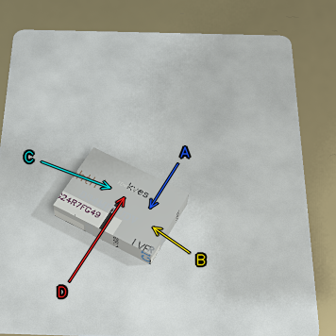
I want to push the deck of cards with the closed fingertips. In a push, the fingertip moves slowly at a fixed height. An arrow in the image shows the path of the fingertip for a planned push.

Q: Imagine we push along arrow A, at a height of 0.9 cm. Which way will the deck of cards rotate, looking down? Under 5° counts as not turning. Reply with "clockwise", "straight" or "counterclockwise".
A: clockwise
